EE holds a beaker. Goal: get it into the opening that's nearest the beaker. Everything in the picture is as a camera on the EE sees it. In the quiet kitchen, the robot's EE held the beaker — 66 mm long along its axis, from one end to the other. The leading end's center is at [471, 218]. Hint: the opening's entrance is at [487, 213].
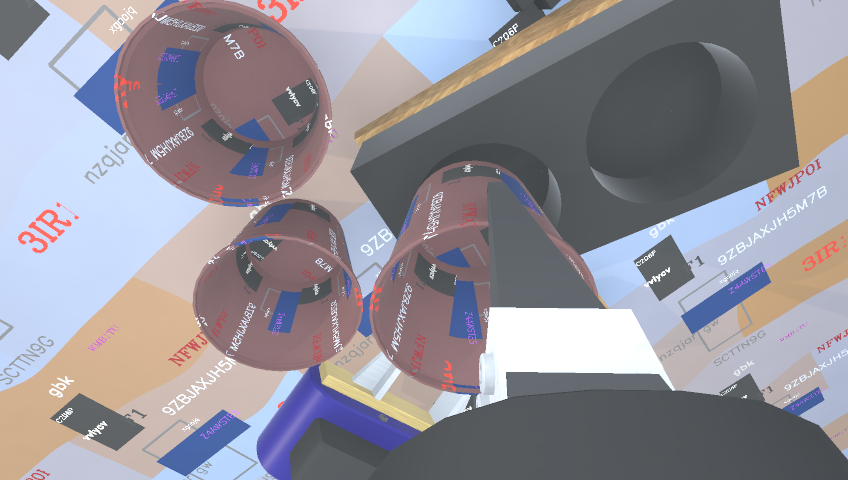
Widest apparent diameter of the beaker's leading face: 123 px
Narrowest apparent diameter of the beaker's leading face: 107 px
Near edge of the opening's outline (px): [477, 144]
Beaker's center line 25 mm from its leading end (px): [474, 249]
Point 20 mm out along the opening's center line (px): [491, 237]
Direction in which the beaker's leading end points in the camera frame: [0.01, -0.53, 0.84]
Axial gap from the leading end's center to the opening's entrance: 3.7 mm
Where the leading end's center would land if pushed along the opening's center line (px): [470, 214]
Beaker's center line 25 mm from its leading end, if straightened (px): [474, 249]
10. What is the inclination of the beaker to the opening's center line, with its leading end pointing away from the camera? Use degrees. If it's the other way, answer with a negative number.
0
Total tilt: 0 deg
